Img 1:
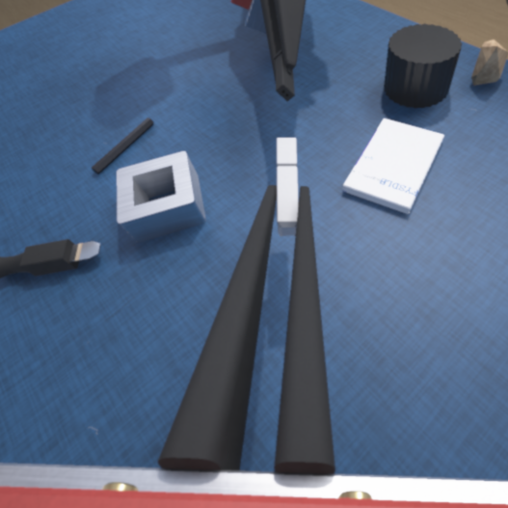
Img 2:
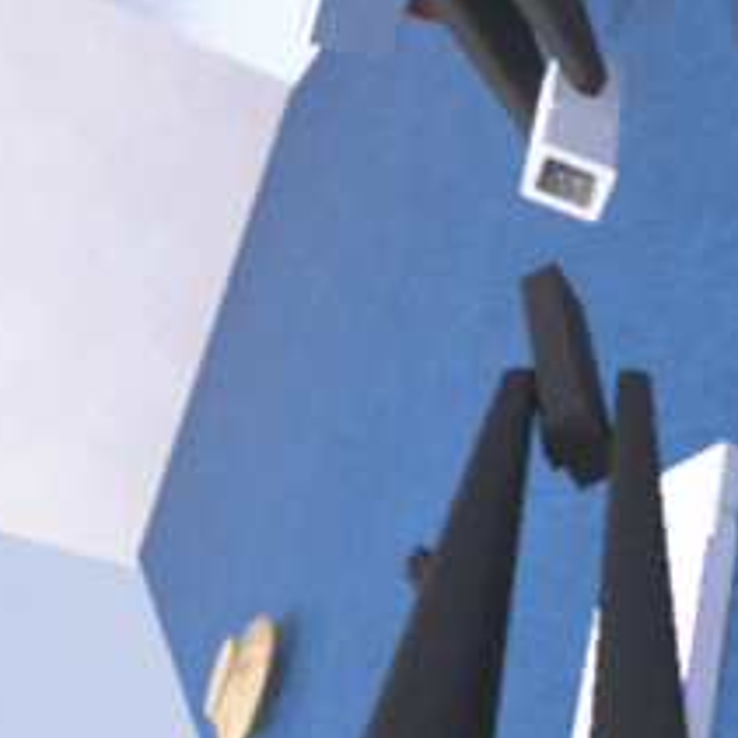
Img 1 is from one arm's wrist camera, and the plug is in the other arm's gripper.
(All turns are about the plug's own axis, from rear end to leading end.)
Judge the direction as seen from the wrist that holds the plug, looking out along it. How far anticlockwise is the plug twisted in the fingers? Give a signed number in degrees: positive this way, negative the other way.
+25
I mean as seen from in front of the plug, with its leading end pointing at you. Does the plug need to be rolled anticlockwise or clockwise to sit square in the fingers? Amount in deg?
anticlockwise, 25°
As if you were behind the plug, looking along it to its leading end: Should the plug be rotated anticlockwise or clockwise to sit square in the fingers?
clockwise
